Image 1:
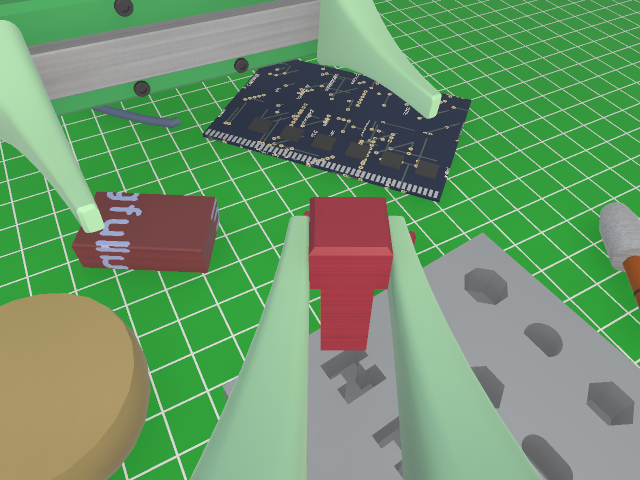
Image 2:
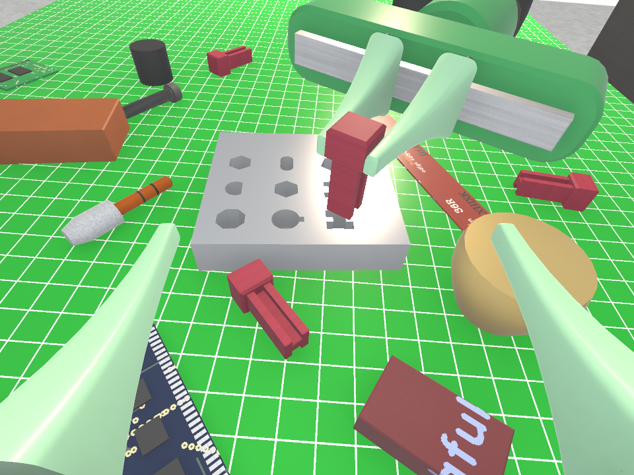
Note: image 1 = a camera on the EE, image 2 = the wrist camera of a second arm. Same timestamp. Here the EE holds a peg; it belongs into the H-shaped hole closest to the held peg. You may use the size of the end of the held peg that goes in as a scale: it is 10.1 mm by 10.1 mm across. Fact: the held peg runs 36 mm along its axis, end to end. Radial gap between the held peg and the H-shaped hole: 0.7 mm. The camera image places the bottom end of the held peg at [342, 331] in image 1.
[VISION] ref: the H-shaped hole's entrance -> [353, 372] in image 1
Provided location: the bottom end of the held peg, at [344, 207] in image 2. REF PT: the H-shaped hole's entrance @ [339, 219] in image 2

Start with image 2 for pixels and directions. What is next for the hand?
Tilt the peg's top 3° away from the camera, pivoting on its bottom. Turn it 34° counterclockwise, as seen from its top. Shift the peg 1.2 mm left and 5.3 mm away from the camera. Then push it straight in.

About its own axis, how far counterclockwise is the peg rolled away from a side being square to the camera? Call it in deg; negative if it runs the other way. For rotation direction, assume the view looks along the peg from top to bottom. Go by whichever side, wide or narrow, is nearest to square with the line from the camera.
-22
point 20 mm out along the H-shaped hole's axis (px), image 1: [360, 330]
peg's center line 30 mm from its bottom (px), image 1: [348, 245]
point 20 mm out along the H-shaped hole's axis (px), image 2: [344, 182]
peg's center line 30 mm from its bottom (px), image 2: [354, 142]
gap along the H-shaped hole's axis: 11.9 mm
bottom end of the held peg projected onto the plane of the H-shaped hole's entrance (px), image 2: [340, 228]
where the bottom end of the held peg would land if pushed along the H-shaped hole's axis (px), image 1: [339, 355]
